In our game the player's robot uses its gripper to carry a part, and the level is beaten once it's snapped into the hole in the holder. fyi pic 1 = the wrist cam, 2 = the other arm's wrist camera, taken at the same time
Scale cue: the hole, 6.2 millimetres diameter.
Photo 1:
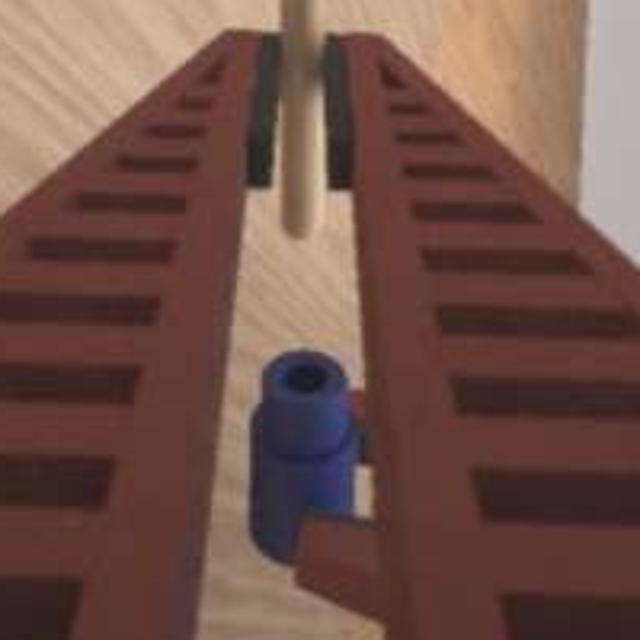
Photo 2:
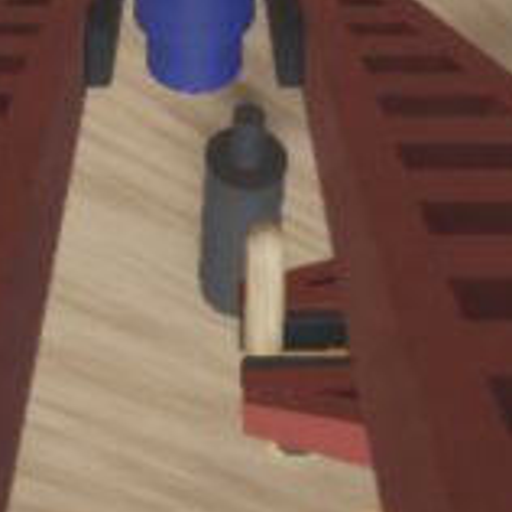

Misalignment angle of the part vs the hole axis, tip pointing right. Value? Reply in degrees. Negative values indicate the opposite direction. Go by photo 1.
0.8

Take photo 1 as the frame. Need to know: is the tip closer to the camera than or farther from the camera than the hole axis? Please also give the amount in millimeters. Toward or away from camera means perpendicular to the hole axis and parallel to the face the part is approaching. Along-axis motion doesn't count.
Closer, 10 mm

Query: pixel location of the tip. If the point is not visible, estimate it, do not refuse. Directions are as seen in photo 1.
(301, 237)

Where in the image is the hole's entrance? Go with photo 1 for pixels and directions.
(304, 375)

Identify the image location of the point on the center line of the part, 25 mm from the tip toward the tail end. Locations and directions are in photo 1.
(302, 44)

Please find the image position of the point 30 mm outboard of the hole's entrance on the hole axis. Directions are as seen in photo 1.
(309, 175)

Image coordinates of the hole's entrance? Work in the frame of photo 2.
(194, 64)

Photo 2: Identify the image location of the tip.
(266, 228)

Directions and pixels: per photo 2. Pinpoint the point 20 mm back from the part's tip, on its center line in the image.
(263, 339)

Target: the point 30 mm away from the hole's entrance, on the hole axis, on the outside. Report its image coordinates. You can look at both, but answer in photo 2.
(194, 254)

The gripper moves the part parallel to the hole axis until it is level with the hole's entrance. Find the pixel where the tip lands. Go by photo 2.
(271, 59)

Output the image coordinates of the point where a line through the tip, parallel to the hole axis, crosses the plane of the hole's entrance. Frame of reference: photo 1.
(296, 425)
